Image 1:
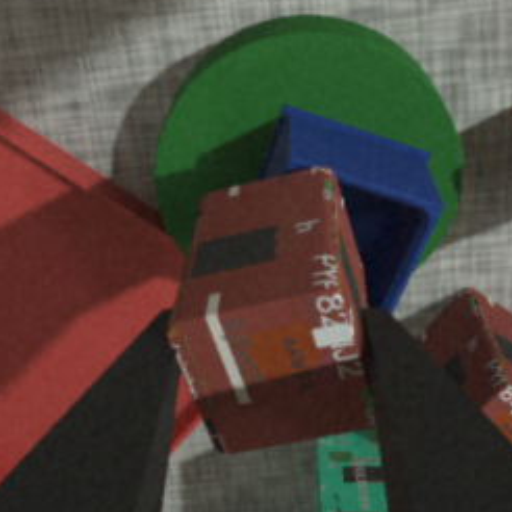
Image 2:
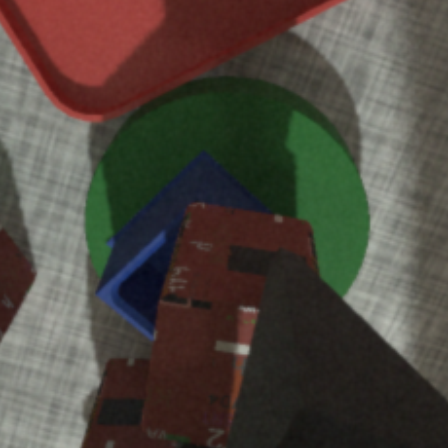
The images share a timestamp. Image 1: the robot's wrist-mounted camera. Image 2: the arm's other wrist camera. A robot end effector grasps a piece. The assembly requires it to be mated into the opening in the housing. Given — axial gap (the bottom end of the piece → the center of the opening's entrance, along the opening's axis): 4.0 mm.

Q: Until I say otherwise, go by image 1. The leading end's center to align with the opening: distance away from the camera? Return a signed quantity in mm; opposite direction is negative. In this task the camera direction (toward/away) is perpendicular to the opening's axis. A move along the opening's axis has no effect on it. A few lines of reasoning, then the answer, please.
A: Image 1: leading end at [283, 236], opening at [338, 250]
Image 2: leading end at [240, 268], opening at [199, 294]
Let g be the gap along the axis, d the offset away from image 1's camera, and s the offset to the right in image 1
s ≈ -15.8 mm
In image 1 it looks -5.6 mm out along the axis: 0.53 g + 0.84 d + 0.06 s = -5.6
In image 2 it looks -9.2 mm out along the axis: 0.53 g - 0.21 d + 0.82 s = -9.2
Solving: g = 3.9 mm, d = -8.0 mm
So: 8.0
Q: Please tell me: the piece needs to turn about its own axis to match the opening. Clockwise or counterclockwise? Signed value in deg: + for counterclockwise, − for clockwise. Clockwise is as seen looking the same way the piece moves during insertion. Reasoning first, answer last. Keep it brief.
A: Across its leading end, its midline runs from [220, 251] to [347, 222]
Matched to the opening, that would run from [220, 216] to [345, 256]
So it's rolled about 36° counterclockwise
So: -36
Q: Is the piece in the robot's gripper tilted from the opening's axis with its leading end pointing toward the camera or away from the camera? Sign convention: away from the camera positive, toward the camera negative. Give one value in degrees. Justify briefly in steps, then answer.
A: If it were straight, the piece would be seen about 31° from end-on
It's seen about 33° from end-on
Its rear end leans 33 - 31 = 2° away from the camera, so its leading end points toward the camera
So: -2
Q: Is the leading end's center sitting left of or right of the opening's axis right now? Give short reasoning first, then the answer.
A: Leading end at [283, 236], opening at [338, 250]
Gap along the axis ≈ 4.0 mm
Pushed straight in, it lands at [283, 229]
Its miss has a component of 53.5 px left
Scale that way ≈ 3.38 px/mm
Offset = 53.5 / 3.38 = 15.8 mm
So: left
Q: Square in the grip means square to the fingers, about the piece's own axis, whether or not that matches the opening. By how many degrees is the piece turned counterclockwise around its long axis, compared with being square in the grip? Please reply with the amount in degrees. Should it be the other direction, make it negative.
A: 16
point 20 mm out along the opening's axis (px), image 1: [343, 290]
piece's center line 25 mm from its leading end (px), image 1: [279, 291]
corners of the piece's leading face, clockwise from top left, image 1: [199, 195], [330, 164], [363, 276], [239, 302]
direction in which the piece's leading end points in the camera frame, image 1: [0.04, -0.37, 0.93]
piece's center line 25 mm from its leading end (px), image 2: [237, 311]
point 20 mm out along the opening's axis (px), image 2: [194, 331]
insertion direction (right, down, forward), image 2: [0.01, -0.30, 0.95]
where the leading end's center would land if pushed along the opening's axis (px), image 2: [240, 262]
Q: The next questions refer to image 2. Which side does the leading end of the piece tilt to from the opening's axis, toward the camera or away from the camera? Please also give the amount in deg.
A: 3 deg away
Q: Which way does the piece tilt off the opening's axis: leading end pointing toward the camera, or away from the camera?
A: away
